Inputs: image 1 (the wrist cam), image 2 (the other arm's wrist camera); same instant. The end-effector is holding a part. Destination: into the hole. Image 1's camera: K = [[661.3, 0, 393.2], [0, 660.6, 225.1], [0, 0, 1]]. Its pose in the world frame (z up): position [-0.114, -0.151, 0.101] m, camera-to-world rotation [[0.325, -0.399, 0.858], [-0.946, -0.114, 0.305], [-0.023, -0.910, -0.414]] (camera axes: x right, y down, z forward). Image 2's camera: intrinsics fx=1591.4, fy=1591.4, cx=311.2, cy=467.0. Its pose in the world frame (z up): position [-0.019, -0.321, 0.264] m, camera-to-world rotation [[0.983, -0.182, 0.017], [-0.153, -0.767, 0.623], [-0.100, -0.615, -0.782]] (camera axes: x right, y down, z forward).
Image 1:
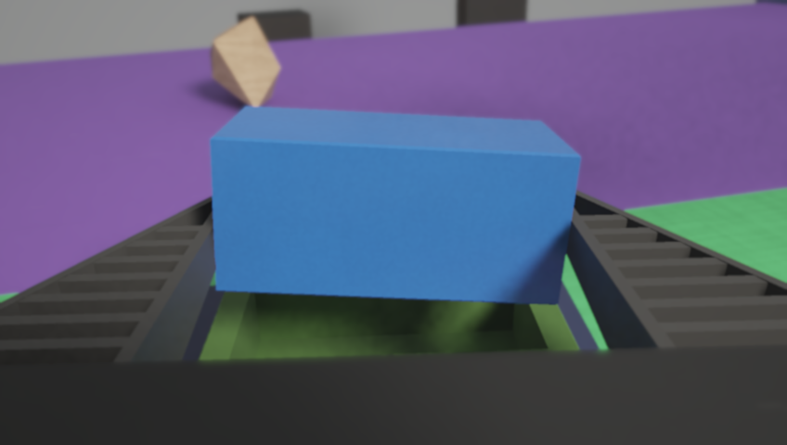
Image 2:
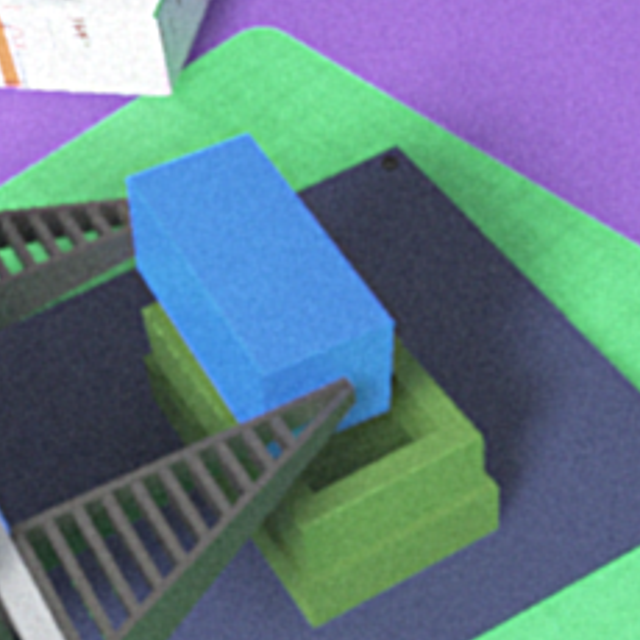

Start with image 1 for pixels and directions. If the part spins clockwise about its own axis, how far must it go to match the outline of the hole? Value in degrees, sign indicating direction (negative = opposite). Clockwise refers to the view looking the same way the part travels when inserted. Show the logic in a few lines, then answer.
Across its leading end, its midline runs from [233, 260] to [540, 273]
Matched to the hole, that would run from [232, 261] to [539, 271]
So it's rolled about 1° clockwise
Final answer: -1

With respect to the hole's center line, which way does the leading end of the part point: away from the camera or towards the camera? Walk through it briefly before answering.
Leading end at [388, 266]
20 mm back along its center line: [394, 154]
If it were straight, that would be at [384, 156]
The difference has a component of 2.7 px away from the camera
At about 1.96 px/mm, that's 2.7 / 1.96 = 1.4 mm
Its tail end leans asin(1.4 / 20) = 4° that way, so its leading end points towards the camera
Final answer: Towards

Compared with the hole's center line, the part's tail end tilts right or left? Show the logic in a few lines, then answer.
Leading end at [388, 266]
20 mm back along its center line: [394, 154]
If it were straight, that would be at [384, 156]
The difference has a component of 9.6 px right
At about 6.18 px/mm, that's 9.6 / 6.18 = 1.6 mm
Its tail end leans asin(1.6 / 20) = 5° that way, so its leading end points left
Final answer: Right

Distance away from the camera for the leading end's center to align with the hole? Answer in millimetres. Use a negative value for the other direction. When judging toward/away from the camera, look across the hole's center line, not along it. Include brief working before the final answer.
Image 1: leading end at [388, 266], hole at [387, 312]
Image 2: leading end at [258, 337], hole at [303, 368]
Let g be the gap along the axis, d the offset away from image 1's camera, and s the offset to the right in image 1
s ≈ 0.4 mm
In image 1 it looks 7.9 mm out along the axis: 0.85 g + 0.53 d = 7.9
In image 2 it looks -7.4 mm across the axis (right is positive): 0.93 d + 0.38 s = -7.4
Solving: g = 14.4 mm, d = -8.1 mm
Final answer: 8.1

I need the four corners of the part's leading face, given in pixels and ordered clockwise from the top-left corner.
[247, 234], [525, 246], [557, 306], [216, 292]

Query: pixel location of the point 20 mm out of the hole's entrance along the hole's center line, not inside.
[384, 218]

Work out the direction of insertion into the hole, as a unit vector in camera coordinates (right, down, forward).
[0.02, 0.91, 0.41]

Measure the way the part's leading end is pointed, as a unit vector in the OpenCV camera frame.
[-0.05, 0.94, 0.35]

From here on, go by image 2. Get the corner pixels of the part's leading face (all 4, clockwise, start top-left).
[138, 269], [252, 225], [388, 410], [266, 463]

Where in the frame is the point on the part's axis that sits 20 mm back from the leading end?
[255, 263]

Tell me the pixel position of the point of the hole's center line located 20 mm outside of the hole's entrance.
[292, 297]

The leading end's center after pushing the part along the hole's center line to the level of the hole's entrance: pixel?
[268, 387]

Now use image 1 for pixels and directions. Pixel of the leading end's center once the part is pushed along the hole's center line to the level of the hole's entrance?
[390, 336]

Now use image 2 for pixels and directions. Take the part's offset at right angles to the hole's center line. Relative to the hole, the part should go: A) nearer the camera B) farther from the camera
B

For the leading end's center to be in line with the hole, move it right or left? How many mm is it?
Right, 7.4 mm

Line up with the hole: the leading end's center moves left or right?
Right
